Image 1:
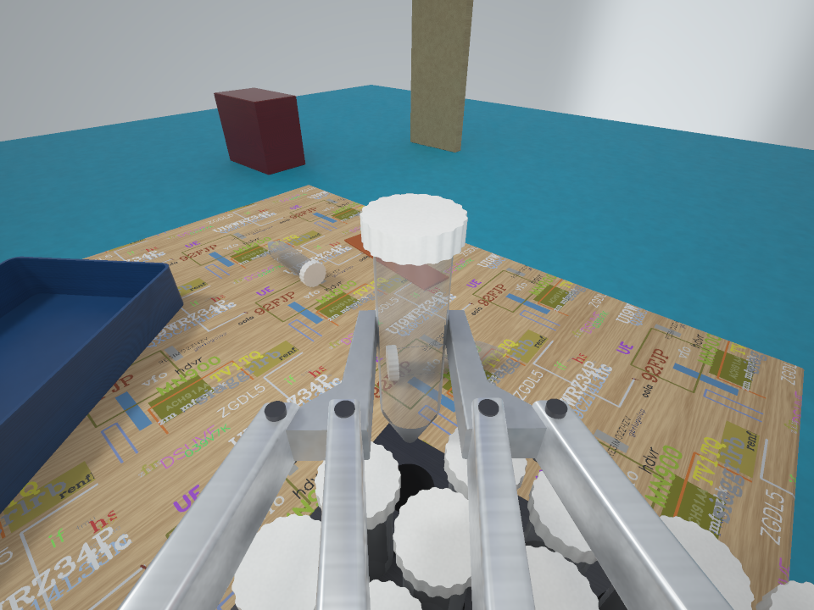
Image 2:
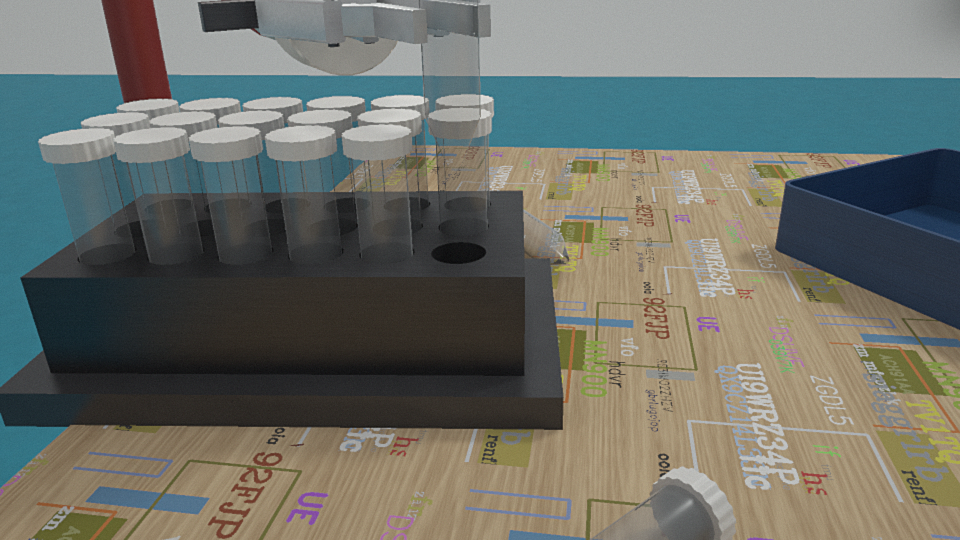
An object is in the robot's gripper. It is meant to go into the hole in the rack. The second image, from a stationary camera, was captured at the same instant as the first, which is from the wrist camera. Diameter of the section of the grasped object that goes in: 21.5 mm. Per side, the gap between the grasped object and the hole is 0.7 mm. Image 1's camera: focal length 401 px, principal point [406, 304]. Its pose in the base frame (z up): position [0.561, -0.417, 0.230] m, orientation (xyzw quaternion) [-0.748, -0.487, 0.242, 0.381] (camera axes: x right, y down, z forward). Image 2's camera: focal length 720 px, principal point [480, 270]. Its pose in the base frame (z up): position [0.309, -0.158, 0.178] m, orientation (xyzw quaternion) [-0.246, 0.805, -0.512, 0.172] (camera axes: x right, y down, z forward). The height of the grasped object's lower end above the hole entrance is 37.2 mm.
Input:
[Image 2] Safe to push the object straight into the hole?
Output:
Yes. It's lined up and straight, so guide it straight in.
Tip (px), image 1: [409, 436]
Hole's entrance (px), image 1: [408, 487]
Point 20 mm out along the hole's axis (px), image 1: [409, 461]
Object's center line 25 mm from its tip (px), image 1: [410, 392]
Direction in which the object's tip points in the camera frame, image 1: [-0.01, 0.81, 0.59]
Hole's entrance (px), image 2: [458, 252]
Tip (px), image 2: [454, 165]
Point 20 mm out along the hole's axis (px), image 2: [456, 207]
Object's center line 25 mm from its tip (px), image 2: [452, 101]
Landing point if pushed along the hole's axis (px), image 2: [458, 252]
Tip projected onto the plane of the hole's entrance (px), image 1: [408, 488]
